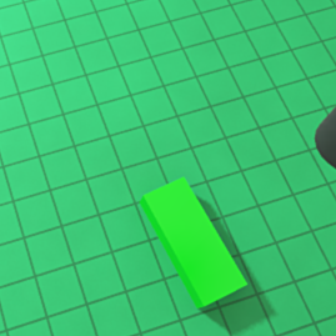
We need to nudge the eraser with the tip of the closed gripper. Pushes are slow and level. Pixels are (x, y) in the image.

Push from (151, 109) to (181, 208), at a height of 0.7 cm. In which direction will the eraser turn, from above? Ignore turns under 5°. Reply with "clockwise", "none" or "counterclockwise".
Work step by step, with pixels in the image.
In the image, it goes mostly down.
The center of mass is at (190, 241).
The push's line passes through the center of mass.
Pushing down, through the center of mass, slides it with almost no turn.
Answer: none
